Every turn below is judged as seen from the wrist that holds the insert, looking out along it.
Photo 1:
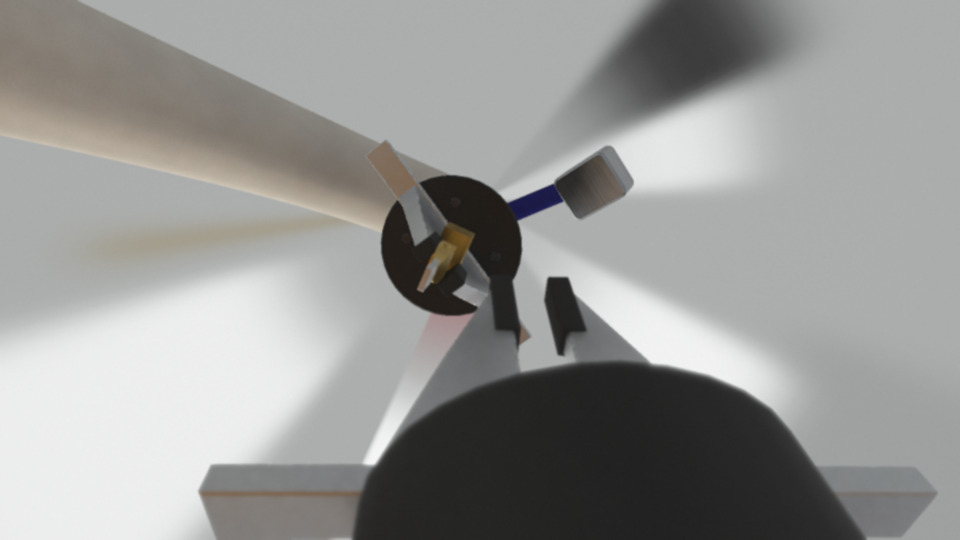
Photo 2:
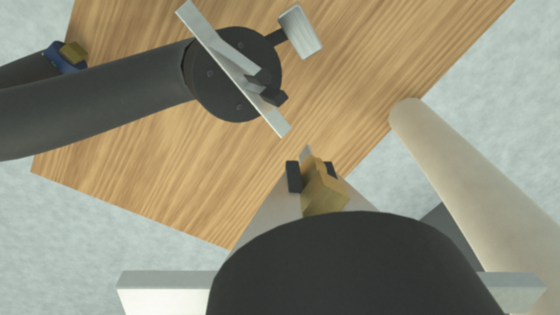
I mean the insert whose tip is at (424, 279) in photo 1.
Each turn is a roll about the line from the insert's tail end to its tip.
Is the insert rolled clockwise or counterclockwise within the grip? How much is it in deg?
Clockwise, 29°
